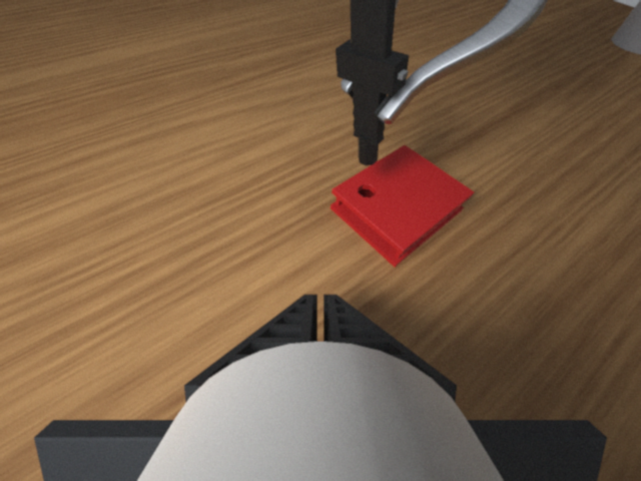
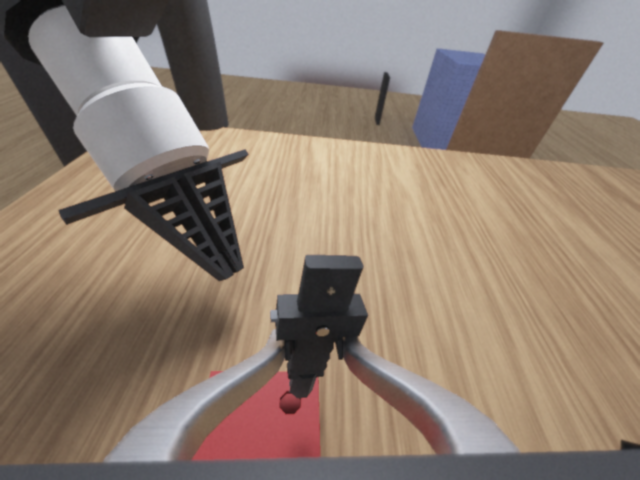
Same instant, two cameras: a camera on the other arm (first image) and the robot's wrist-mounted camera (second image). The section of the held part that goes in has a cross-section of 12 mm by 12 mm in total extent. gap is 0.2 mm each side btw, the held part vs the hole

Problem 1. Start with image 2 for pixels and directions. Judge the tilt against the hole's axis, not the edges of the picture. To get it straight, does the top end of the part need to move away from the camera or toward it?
Toward
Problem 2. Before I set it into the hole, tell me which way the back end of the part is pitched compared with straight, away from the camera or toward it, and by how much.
Away from the camera by 7°
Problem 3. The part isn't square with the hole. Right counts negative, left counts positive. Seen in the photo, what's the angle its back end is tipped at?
-5°
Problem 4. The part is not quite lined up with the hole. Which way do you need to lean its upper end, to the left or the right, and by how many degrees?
To the left, 5°
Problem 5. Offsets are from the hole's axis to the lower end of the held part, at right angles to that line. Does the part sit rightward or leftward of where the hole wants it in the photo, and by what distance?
Rightward, 5 mm
